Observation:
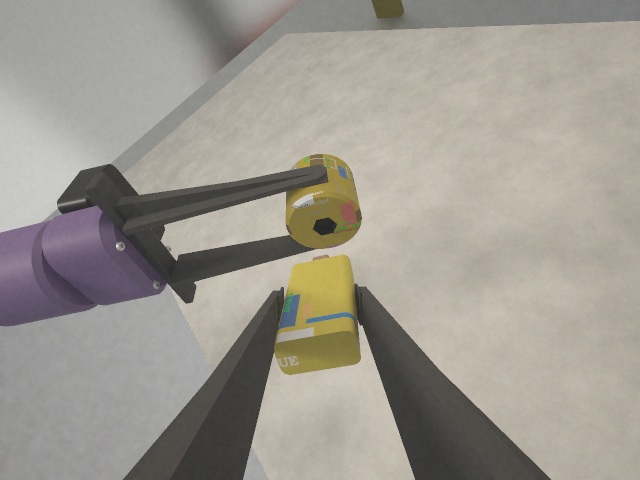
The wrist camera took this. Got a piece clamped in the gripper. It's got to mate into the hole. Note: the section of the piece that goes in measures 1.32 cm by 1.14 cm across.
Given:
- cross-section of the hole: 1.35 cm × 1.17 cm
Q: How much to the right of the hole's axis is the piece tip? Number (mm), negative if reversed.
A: -2.6
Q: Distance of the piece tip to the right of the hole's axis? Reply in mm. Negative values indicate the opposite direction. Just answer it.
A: -2.6
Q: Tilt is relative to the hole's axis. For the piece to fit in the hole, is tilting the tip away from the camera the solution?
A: No
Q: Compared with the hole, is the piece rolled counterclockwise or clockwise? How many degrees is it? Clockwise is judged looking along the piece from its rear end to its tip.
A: Counterclockwise, 1°
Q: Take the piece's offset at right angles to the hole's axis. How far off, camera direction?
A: 1.5 mm too close to the camera.
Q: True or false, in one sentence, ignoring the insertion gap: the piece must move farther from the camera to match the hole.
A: True, it must move farther from the camera.
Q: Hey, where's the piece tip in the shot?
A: (323, 265)
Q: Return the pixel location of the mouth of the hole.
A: (324, 226)
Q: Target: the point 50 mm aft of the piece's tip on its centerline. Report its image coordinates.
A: (318, 336)
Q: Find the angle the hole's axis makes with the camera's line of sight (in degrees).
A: 43°
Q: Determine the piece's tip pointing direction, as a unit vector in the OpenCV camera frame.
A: [0.04, -0.41, 0.91]
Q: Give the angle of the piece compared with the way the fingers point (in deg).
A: 19°
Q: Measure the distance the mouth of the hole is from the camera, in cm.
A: 18.4 cm
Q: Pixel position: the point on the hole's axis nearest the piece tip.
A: (329, 267)
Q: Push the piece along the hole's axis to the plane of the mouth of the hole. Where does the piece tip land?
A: (319, 225)
